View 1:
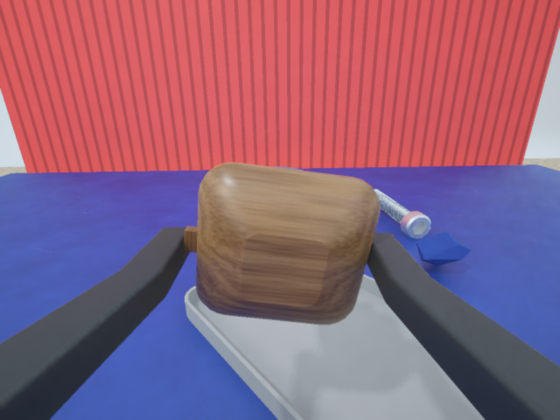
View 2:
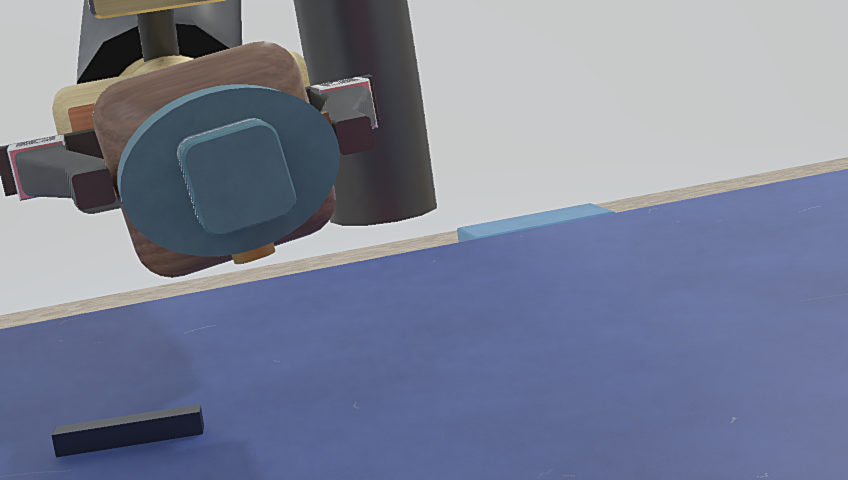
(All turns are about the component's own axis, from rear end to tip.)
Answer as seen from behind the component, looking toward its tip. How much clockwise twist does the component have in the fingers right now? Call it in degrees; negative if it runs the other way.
5.6
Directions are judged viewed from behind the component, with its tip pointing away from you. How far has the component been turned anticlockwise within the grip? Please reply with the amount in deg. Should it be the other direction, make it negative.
-5.6
